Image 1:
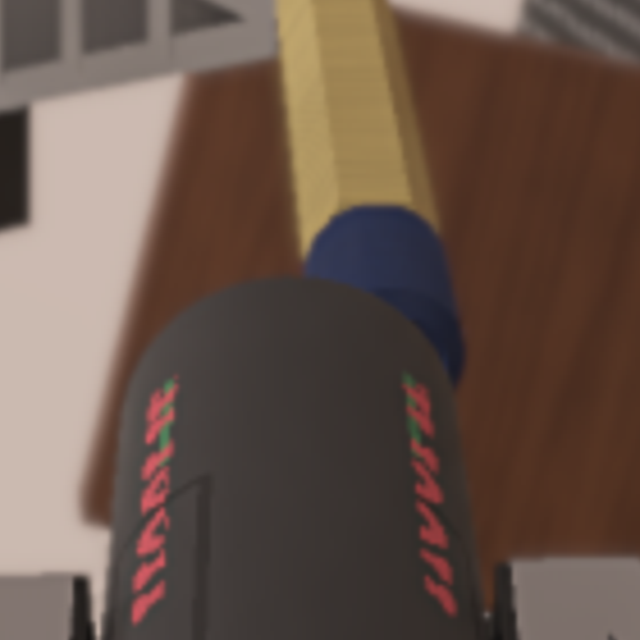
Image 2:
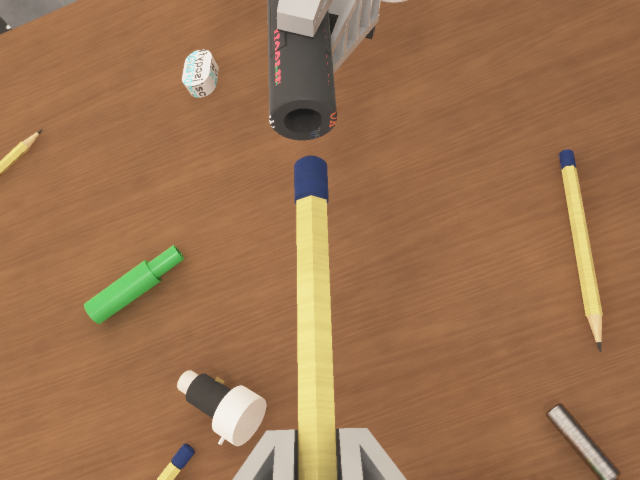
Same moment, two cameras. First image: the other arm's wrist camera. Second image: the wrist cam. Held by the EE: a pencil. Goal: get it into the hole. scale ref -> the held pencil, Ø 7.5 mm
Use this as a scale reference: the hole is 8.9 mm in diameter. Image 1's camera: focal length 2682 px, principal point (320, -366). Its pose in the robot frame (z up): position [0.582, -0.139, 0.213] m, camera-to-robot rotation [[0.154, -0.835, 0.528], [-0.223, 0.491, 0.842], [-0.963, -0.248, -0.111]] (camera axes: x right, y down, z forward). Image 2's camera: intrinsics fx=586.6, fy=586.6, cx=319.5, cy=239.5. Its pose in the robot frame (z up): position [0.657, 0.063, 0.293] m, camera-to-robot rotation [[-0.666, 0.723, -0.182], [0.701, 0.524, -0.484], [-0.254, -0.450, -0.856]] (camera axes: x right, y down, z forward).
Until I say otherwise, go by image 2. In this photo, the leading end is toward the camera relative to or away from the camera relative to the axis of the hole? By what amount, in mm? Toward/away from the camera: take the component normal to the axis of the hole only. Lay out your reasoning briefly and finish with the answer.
Image 2: leading end at (310, 162), hole at (303, 121)
Image 1: leading end at (391, 367), hole at (289, 427)
Let g be the gap along the axis, d the offset away from image 2's camera, and s the offset to the right in image 2
s ≈ 1.2 mm
In image 2 it looks 9.4 mm out along the axis: 0.79 g + 0.62 d = 9.4
In image 1 it looks 5.0 mm across the axis (right is positive): 1.0 d - 0.04 s = 5.0
Solving: g = 7.9 mm, d = 5.0 mm
Final answer: Away, 5.0 mm
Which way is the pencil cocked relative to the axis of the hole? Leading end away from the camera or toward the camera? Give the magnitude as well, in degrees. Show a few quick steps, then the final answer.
If it were straight, the pencil would be seen about 56° from end-on
It's seen about 54° from end-on
Its back end leans 56 - 54 = 2° toward the camera, so its leading end points away from the camera
Final answer: Away, 2°
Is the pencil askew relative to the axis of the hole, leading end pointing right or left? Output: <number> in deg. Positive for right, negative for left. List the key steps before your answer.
Leading end at (310, 162)
50 mm back along its center line: (315, 381)
If it were straight, that would be at (322, 383)
The difference has a component of 6.5 px left
At about 5.31 px/mm, that's 6.5 / 5.31 = 1.2 mm
Its back end leans asin(1.2 / 50) = 1° that way, so its leading end points right
Final answer: 1
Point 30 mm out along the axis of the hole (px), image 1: (284, 158)
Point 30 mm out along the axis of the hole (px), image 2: (309, 239)
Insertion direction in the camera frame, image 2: [-0.05, -0.89, 0.45]
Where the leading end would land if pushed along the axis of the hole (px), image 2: (309, 134)
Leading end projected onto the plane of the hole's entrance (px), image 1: (400, 451)
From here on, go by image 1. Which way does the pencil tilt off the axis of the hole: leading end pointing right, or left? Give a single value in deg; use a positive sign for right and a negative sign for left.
2
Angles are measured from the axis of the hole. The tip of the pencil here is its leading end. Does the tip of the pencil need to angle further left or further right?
Further left
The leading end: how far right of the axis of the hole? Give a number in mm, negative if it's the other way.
5.0
